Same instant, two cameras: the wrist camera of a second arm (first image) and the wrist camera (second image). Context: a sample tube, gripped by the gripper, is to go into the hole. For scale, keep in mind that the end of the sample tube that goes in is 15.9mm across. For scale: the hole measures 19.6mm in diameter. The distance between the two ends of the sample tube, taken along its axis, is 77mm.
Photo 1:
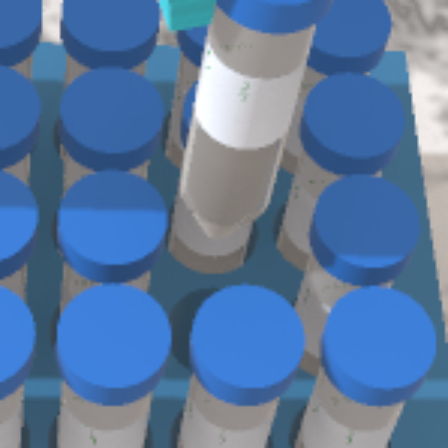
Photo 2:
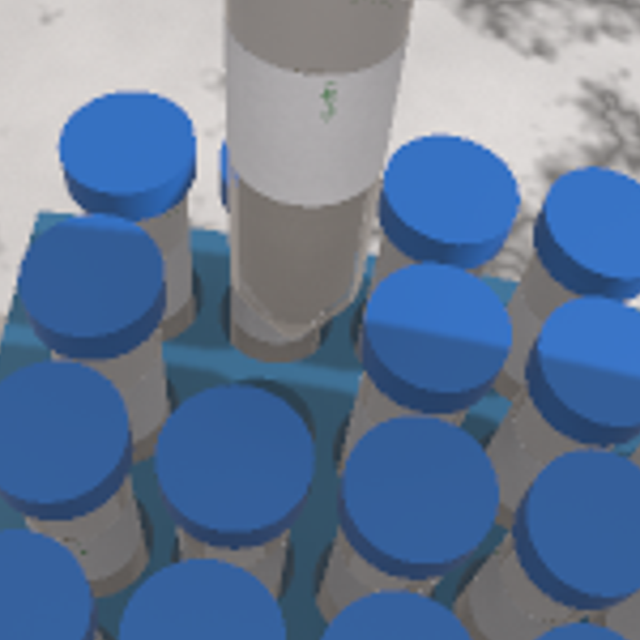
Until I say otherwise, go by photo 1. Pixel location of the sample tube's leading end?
(216, 229)

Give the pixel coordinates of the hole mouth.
(215, 332)

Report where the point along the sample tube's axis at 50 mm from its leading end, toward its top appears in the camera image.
(253, 64)

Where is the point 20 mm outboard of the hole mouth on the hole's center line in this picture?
(226, 282)

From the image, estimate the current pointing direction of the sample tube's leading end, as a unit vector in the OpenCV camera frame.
[-0.12, 0.65, 0.76]

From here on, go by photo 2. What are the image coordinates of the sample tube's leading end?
(291, 325)

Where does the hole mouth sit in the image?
(255, 430)

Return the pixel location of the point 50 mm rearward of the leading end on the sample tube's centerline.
(313, 65)

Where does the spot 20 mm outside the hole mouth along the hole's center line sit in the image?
(259, 376)

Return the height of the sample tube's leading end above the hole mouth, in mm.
37.9 mm

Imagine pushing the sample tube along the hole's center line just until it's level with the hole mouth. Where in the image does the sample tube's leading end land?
(278, 438)

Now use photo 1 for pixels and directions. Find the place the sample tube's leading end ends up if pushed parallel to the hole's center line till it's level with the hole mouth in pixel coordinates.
(195, 329)

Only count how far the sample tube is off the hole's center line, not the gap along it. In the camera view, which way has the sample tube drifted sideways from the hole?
To the left

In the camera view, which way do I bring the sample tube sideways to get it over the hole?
To the right

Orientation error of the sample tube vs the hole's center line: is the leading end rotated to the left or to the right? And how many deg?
left, 1 deg
